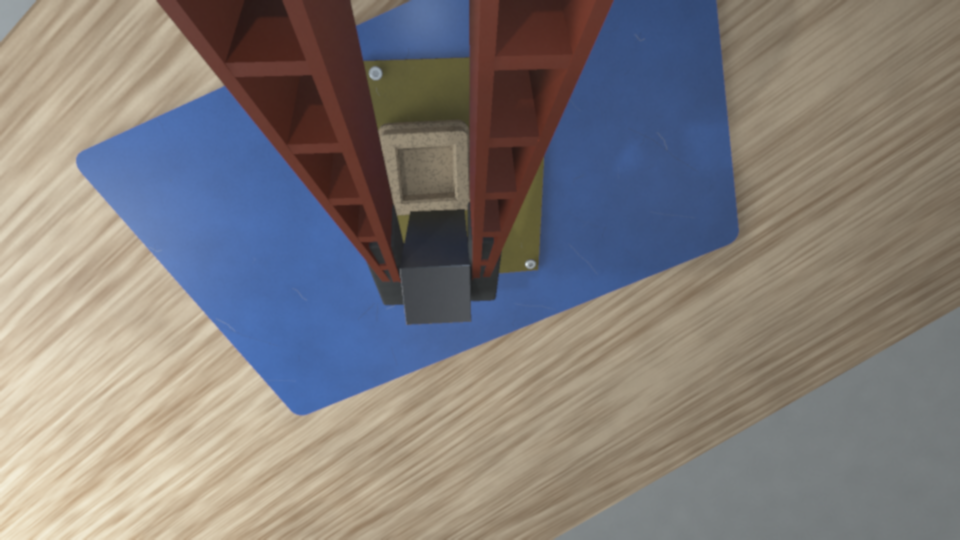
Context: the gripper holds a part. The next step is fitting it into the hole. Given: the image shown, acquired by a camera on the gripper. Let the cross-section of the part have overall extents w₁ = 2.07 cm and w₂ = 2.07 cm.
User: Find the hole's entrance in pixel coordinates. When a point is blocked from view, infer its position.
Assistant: [427, 174]

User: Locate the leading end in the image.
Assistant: [439, 234]

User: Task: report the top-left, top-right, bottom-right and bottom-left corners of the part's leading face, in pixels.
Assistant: [410, 210], [464, 208], [466, 256], [414, 258]

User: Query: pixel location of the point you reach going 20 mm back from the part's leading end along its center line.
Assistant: [438, 258]

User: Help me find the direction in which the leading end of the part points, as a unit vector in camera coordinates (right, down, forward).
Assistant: [-0.06, -0.48, 0.88]

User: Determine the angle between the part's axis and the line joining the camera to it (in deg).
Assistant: 25

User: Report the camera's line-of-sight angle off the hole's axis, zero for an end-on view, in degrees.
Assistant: 18

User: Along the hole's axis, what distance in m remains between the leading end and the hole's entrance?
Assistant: 0.0619 m

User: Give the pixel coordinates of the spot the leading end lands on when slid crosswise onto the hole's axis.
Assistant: [434, 223]

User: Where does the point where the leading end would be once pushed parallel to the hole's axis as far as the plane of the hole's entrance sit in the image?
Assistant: [430, 183]

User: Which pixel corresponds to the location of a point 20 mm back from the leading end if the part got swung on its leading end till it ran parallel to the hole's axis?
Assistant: [442, 258]

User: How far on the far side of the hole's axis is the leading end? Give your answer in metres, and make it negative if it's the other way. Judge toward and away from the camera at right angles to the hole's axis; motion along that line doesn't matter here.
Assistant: 0.0049

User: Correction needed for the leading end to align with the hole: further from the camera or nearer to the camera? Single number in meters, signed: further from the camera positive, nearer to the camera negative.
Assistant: -0.0049

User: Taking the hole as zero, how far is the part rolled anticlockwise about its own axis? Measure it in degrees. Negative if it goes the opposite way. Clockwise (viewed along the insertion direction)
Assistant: 0

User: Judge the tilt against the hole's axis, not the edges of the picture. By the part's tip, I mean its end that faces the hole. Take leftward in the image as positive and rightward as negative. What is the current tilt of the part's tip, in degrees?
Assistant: -5°
